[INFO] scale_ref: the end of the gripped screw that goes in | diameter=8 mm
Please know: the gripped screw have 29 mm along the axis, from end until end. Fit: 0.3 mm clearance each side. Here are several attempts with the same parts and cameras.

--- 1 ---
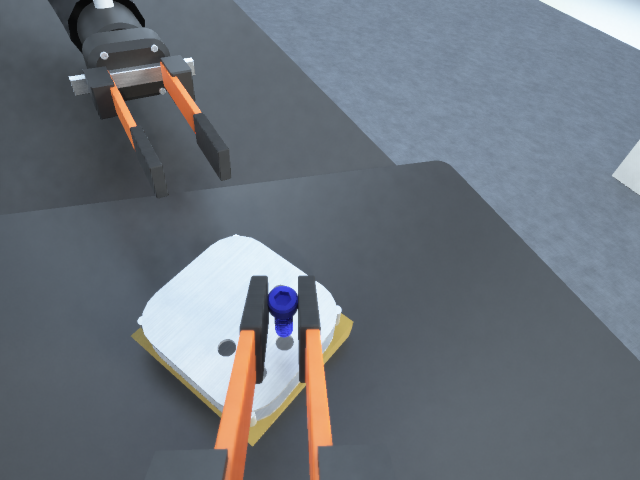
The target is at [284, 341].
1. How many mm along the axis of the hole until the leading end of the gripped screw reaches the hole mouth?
14 mm

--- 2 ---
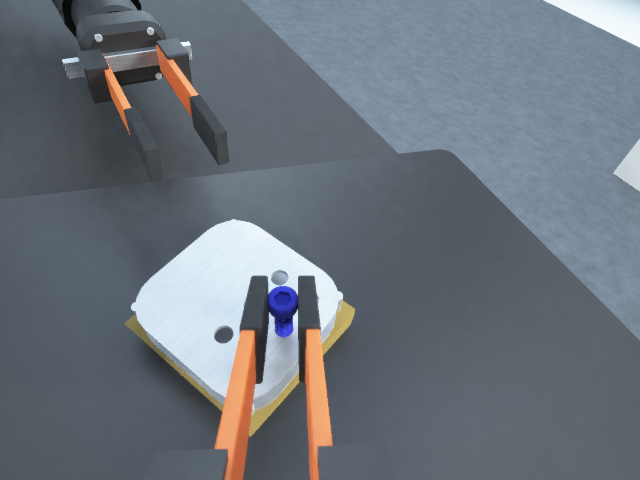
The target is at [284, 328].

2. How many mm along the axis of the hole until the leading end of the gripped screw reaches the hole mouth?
2 mm

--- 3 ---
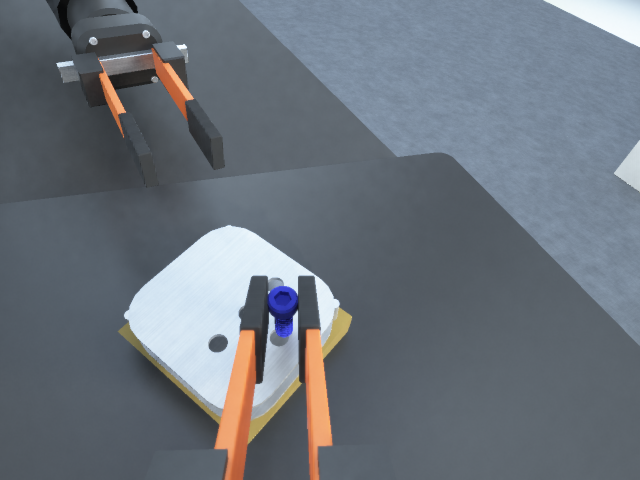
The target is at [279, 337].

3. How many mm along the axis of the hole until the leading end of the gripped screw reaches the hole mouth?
2 mm

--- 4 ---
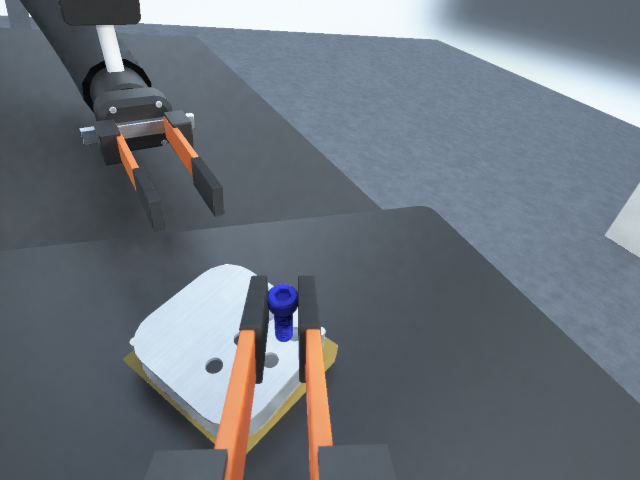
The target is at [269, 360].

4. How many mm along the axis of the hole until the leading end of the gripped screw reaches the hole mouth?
28 mm

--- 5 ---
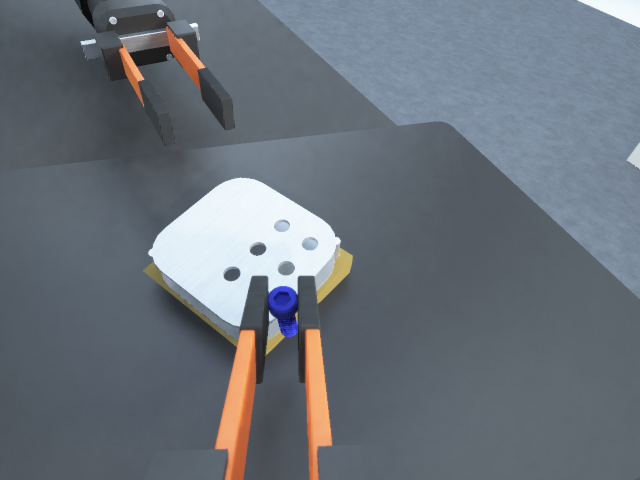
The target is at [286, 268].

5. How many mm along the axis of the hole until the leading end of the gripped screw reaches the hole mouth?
3 mm
